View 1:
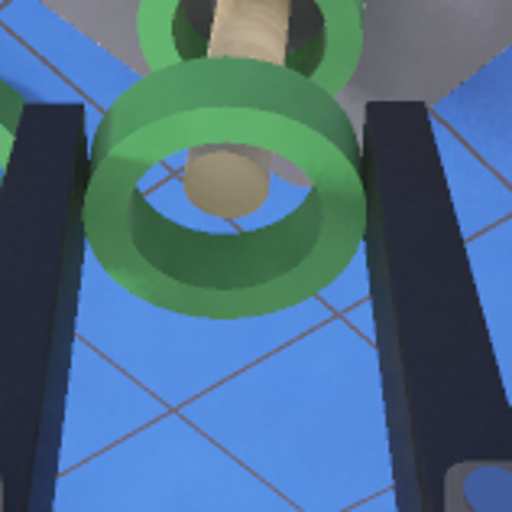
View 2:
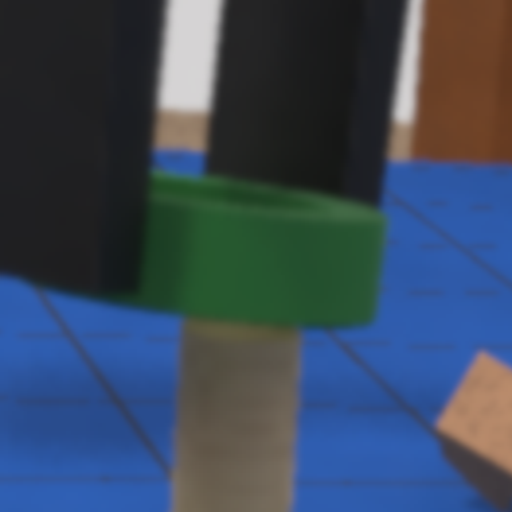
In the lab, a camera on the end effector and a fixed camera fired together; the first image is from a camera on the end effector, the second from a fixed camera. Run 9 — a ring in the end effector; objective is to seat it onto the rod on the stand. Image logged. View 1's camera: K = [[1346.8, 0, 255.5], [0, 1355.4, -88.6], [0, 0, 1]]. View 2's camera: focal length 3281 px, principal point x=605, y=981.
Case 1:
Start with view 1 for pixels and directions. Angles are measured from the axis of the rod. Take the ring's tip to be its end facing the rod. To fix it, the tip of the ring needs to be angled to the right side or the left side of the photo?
It needs to be angled to the right side.

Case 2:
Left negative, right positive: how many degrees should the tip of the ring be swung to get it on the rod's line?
6°

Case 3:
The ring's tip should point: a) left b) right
b

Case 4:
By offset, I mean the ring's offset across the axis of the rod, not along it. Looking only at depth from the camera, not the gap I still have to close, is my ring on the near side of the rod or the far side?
It's on the near side.

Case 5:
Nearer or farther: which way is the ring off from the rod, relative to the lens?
Nearer

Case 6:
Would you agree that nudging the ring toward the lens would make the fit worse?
Yes
